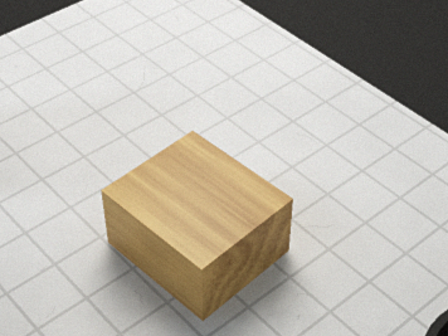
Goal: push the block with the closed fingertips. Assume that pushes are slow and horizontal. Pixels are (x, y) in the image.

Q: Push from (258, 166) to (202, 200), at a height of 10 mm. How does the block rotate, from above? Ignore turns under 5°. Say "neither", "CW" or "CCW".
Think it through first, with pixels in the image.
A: In the image, it goes mostly left.
The center of mass is at (197, 221). Projected to the push's height, it's at (197, 233).
The push's line passes above the center of mass.
Pushing left, above the center of mass, turns it counterclockwise.
Answer: CCW
